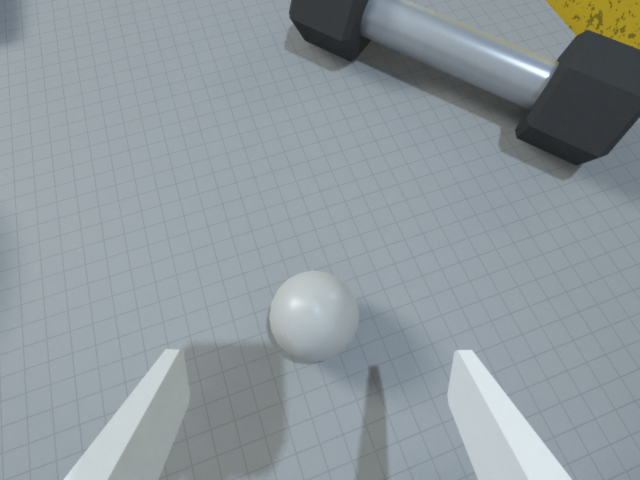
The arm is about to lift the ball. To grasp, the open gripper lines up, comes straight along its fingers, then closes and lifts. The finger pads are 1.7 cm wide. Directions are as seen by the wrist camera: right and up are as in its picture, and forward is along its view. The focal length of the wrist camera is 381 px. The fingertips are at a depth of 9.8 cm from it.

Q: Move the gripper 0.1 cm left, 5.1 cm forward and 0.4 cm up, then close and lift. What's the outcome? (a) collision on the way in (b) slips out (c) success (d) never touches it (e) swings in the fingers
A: c

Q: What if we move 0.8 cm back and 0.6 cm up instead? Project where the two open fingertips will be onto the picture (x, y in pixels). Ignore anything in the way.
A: (175, 358) and (464, 359)

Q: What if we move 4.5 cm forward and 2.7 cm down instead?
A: (228, 403) and (409, 403)

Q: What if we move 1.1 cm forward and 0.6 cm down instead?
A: (200, 382) and (438, 382)

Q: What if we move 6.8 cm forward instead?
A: (241, 318) and (397, 319)
